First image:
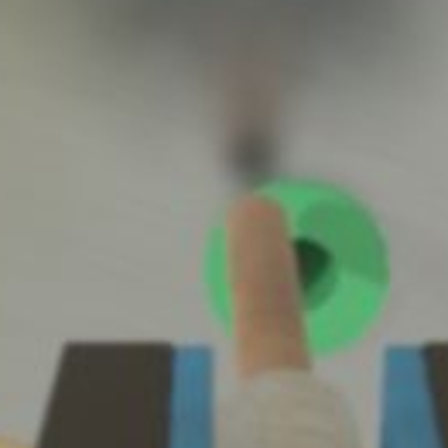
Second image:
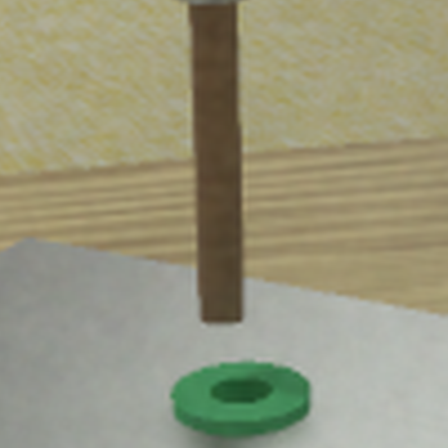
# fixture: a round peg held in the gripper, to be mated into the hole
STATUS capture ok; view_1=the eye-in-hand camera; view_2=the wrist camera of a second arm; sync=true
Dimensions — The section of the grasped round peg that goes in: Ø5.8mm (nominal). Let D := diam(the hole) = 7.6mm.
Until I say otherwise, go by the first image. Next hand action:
Shift the round peg 3.3 mm right and 8.0 mm away from the camera. Then guide it straight in.
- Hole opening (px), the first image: (297, 276)
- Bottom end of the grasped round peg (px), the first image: (256, 223)
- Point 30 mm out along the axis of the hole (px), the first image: (313, 422)
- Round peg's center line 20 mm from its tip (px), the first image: (268, 315)
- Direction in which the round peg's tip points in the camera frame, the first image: [-0.03, -0.44, 0.90]
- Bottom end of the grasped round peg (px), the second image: (221, 316)
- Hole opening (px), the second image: (241, 390)
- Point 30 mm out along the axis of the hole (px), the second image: (231, 156)
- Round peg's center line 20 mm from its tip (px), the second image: (217, 164)
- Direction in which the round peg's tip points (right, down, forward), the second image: [0.04, 0.91, 0.42]
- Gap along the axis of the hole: 6.3 mm
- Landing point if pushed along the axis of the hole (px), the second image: (223, 362)
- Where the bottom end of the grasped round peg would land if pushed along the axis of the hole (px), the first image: (255, 198)
